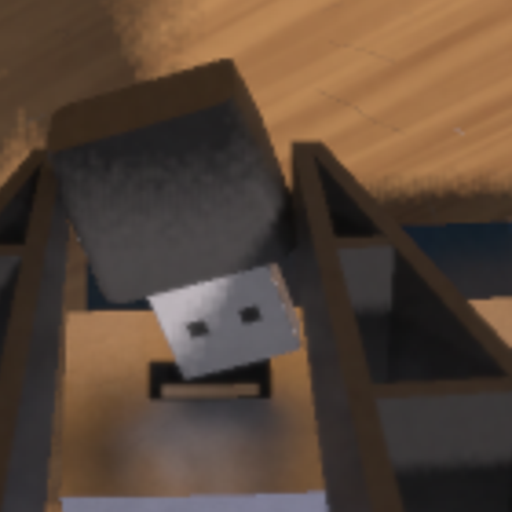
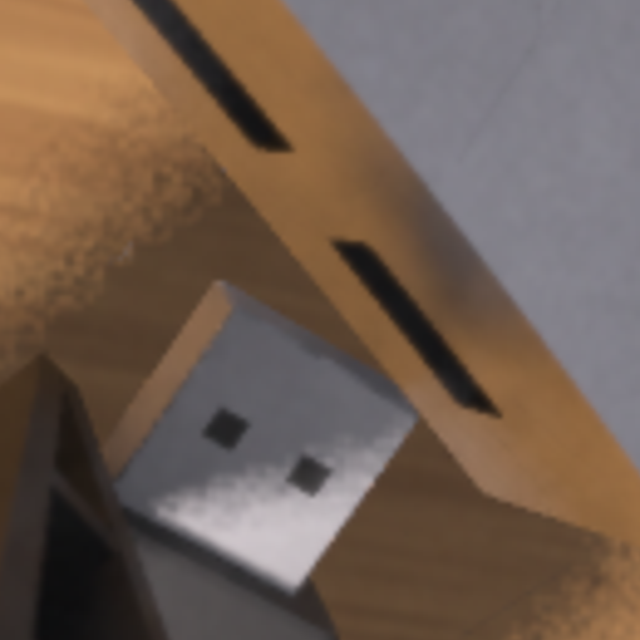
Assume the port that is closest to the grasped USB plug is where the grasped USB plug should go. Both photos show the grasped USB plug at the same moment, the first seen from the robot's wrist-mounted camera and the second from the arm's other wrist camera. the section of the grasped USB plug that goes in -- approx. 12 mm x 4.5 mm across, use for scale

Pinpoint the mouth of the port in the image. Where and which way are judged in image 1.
[210, 379]

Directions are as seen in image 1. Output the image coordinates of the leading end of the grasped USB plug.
[242, 352]

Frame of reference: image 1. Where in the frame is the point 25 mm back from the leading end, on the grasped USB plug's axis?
[156, 143]

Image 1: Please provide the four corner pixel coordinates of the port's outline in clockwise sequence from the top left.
[147, 360], [270, 357], [273, 398], [147, 401]

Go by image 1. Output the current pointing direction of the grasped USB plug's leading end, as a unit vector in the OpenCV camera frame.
[0.33, 0.87, 0.37]

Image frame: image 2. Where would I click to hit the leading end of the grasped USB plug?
[320, 345]

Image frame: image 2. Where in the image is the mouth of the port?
[416, 328]

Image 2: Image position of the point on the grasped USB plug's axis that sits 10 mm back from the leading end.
[212, 501]

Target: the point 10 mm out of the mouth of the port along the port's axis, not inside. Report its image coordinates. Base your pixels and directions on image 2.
[286, 462]

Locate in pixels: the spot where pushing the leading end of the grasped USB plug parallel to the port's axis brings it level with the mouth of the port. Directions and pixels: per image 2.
[381, 283]

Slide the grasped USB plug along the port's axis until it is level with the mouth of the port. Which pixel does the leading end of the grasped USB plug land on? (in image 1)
[242, 378]

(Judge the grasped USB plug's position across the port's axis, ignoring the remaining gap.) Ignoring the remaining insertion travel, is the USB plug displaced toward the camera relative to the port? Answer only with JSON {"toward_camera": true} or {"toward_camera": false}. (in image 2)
{"toward_camera": true}

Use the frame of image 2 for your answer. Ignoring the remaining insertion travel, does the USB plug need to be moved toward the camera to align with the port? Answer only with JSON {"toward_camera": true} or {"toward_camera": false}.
{"toward_camera": false}

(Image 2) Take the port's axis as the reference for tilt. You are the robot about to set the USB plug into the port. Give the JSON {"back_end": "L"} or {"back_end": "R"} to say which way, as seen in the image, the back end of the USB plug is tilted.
{"back_end": "R"}

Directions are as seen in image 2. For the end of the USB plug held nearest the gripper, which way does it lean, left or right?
right

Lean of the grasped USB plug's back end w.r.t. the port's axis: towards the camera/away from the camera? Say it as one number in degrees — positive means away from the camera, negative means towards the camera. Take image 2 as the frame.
+25

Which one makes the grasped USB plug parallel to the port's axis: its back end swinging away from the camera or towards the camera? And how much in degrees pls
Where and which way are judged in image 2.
Towards, 25°
